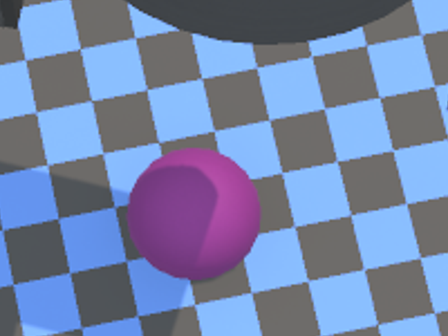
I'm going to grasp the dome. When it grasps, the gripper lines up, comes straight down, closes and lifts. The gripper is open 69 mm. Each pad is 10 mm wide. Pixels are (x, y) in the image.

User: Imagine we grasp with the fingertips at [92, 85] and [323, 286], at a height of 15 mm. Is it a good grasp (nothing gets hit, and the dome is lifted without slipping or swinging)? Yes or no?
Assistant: No
